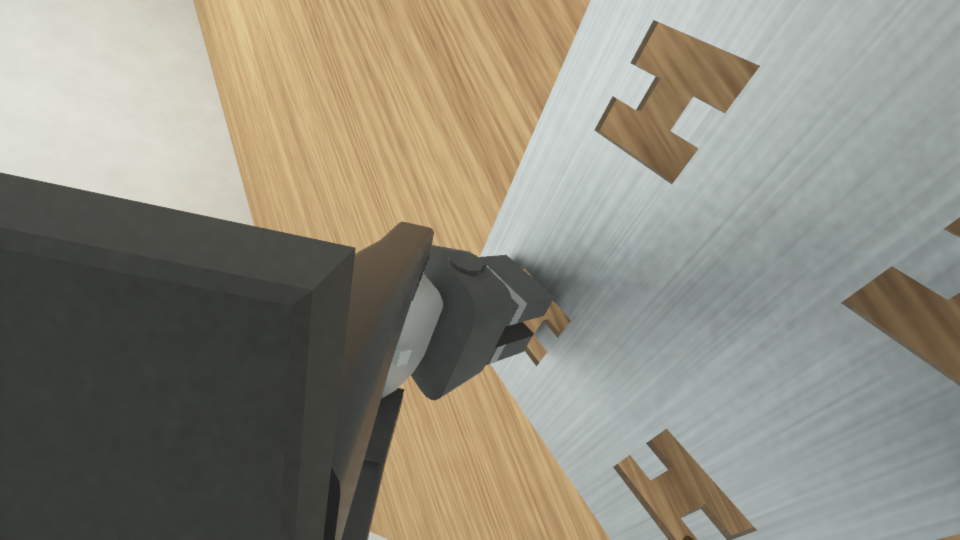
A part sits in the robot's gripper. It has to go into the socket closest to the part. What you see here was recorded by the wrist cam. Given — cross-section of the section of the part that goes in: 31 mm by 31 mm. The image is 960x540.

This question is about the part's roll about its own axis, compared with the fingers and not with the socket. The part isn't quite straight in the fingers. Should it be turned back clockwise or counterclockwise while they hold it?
It should be turned back counterclockwise, 11.4 degrees.
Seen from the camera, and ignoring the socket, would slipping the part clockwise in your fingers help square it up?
No
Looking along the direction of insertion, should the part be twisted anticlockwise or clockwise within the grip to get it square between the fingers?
anticlockwise
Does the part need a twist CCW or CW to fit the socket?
It needs a 7.0° twist CW.
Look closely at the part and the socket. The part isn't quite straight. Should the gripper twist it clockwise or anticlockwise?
clockwise
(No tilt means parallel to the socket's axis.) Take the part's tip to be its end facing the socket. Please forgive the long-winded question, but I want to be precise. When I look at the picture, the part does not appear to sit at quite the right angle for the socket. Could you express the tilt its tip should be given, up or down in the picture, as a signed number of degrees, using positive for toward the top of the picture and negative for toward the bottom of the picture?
+3.3°
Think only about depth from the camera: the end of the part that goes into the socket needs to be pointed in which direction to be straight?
Toward the camera
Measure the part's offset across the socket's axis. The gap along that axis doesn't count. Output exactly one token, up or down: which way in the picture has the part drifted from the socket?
up
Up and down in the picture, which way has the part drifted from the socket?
Up
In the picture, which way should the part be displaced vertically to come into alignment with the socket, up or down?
Down
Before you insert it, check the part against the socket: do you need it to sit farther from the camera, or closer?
Closer
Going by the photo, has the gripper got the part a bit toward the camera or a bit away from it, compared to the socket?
A bit away from the camera, 2.2 mm.
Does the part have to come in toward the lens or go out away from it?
in
